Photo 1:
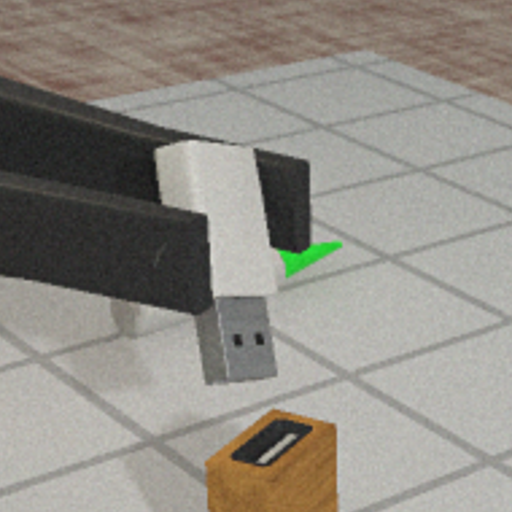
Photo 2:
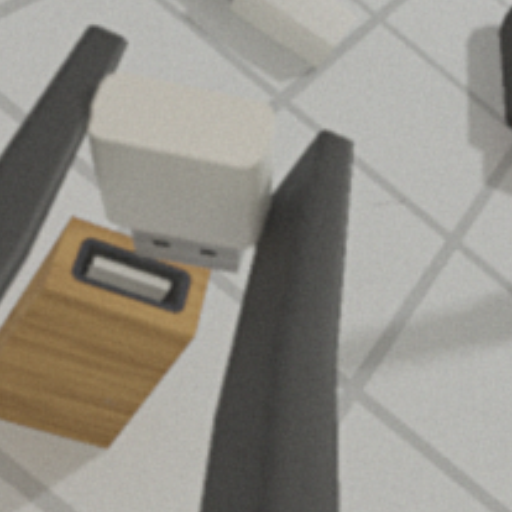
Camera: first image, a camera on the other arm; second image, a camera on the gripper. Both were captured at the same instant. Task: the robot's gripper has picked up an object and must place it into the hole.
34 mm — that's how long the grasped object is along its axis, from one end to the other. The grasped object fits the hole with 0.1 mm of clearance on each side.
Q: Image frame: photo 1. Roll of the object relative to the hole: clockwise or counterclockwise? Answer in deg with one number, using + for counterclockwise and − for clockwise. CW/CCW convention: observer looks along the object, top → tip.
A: -2

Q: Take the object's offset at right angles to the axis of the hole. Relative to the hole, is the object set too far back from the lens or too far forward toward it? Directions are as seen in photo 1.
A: Too far forward toward the lens, 1 mm.

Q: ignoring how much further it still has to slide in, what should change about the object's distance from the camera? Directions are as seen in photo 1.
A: make it farther

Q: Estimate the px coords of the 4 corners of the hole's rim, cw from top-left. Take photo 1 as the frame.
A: [236, 456], [279, 421], [306, 428], [264, 463]

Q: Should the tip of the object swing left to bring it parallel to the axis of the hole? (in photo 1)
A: yes

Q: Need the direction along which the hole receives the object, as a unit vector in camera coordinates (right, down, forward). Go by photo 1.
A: [-0.05, 0.89, 0.46]

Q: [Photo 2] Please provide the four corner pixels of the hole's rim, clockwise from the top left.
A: [90, 243], [184, 276], [176, 307], [79, 274]

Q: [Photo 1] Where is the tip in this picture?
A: [242, 380]

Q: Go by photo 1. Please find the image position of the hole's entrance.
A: [272, 442]

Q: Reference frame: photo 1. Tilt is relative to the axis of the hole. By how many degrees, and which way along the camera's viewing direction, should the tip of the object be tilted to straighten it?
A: 29° away from the camera

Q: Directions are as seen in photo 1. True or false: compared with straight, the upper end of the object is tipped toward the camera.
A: False

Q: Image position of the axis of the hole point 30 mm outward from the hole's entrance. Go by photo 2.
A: [242, 120]

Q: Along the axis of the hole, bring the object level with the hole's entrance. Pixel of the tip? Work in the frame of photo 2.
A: [153, 300]

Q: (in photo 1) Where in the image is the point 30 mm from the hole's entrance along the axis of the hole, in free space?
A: [264, 255]

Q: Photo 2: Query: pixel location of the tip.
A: [192, 247]

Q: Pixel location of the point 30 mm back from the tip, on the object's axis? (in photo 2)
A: [184, 138]

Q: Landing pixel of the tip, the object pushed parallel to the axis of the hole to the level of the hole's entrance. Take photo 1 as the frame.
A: [245, 447]

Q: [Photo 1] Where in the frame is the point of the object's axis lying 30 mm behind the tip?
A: [209, 177]

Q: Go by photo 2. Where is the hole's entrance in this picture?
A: [133, 275]
